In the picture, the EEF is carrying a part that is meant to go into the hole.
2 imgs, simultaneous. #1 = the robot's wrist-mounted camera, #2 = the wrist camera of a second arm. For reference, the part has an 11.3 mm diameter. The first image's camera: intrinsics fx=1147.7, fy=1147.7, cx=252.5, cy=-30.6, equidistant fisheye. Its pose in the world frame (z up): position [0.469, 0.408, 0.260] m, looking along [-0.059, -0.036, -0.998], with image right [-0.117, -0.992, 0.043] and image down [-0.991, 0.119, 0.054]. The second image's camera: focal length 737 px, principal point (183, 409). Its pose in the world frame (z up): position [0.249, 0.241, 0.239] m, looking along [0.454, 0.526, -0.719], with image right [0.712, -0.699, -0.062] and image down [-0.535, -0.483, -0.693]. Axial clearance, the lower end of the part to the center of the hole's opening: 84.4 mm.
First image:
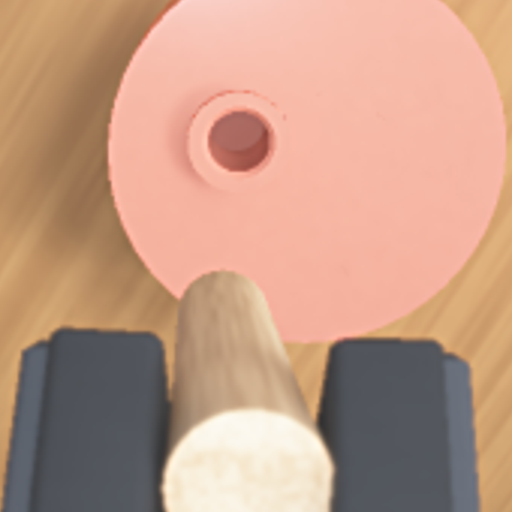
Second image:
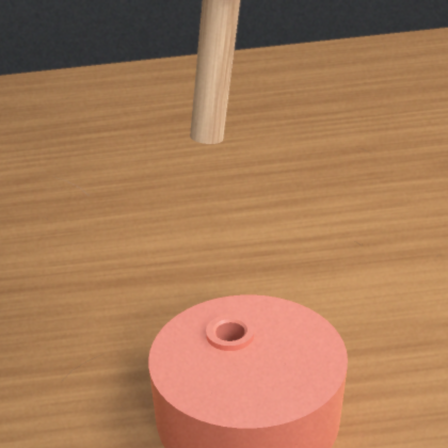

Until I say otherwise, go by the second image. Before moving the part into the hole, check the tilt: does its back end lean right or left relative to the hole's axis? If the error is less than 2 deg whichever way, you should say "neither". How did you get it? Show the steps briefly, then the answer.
Tip at (206, 137)
30 mm back along its center line: (216, 42)
If it were straight, that would be at (202, 45)
The difference has a component of 14.1 px right
At about 3.21 px/mm, that's 14.1 / 3.21 = 4.4 mm
Its back end leans asin(4.4 / 30) = 8° that way, so its tip points left
Final answer: right

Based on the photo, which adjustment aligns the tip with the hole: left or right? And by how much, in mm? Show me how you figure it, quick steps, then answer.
Tip at (206, 137), hole at (230, 329)
Gap along the axis ≈ 84.4 mm
Pushed straight in, it lands at (214, 329)
Its miss has a component of 15.7 px left
Scale that way ≈ 2.38 px/mm
Offset = 15.7 / 2.38 = 6.6 mm
Final answer: 6.6 mm right

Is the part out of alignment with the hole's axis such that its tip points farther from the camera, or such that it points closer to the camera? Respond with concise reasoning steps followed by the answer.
If it were straight, the part would be seen about 64° from end-on
It's seen about 70° from end-on
Its back end leans 70 - 64 = 6° farther from the camera, so its tip points closer to the camera
Final answer: closer
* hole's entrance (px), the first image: (239, 143)
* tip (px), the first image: (222, 313)
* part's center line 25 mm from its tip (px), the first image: (228, 354)
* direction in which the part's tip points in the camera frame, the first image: [-0.05, 0.13, 0.99]
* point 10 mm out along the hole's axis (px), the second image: (229, 311)
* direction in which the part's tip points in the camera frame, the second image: [-0.09, 0.76, 0.64]
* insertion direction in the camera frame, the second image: [0.06, 0.69, 0.72]
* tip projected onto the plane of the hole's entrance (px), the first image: (215, 166)
